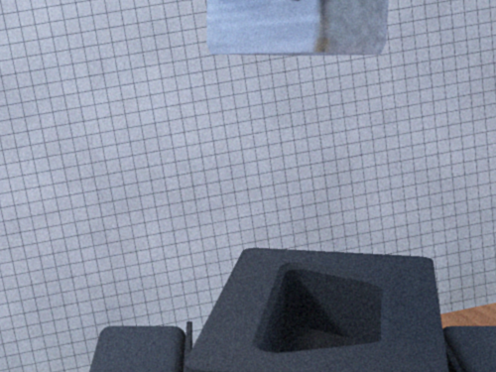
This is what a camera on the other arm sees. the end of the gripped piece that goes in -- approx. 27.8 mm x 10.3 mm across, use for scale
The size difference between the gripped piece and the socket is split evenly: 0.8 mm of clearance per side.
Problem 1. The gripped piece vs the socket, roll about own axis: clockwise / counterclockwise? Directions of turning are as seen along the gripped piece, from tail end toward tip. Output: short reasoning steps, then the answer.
Across its tip, its midline runs from (255, 53) to (340, 55)
Matched to the socket, that would run from (251, 53) to (346, 54)
So it's rolled about 31° counterclockwise
=> counterclockwise
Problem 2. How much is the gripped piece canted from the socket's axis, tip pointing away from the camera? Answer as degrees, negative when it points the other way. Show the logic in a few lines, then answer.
If it were straight, the gripped piece would be seen about 85° from end-on
It's seen about 91° from end-on
Its tail end leans 91 - 85 = 6° away from the camera, so its tip points toward the camera
=> -6
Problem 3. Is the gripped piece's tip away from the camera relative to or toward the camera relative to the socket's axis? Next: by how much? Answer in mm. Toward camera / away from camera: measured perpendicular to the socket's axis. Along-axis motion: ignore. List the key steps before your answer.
Tip at (298, 54), socket at (327, 303)
Gap along the axis ≈ 26.5 mm
Pushed straight in, it lands at (290, 296)
Its miss has a component of 5.9 px away from the camera
Scale that way ≈ 2.9 px/mm
Offset = 5.9 / 2.9 = 2.0 mm
=> away, 2.0 mm
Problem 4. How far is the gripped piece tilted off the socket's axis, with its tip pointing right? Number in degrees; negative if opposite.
0
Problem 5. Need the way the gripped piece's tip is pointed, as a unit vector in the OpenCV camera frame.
[-0.02, 0.97, 0.24]
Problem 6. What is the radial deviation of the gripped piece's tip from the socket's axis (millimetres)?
4.6 mm
